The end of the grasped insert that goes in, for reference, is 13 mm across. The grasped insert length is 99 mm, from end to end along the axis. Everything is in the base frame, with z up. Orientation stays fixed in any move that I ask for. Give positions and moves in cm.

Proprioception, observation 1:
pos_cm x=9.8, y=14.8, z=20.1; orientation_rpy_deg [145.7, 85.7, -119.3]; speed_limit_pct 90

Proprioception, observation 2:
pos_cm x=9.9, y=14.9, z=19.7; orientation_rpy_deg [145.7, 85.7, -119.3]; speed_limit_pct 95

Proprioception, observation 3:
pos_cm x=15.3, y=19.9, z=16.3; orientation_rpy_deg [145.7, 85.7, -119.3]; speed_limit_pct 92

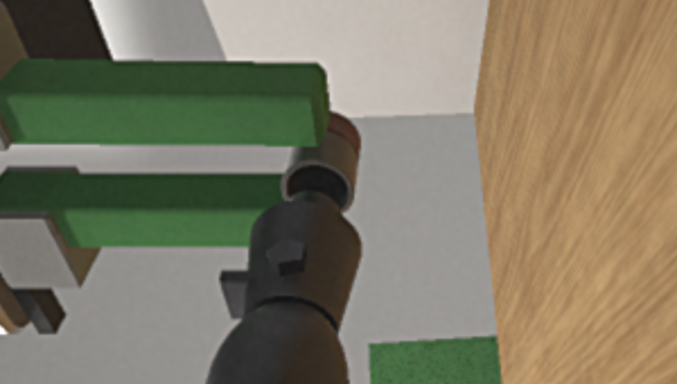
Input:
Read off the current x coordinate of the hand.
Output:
15.3 cm
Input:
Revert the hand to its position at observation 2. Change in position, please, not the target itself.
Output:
x=-5.4, y=-5.0, z=3.4
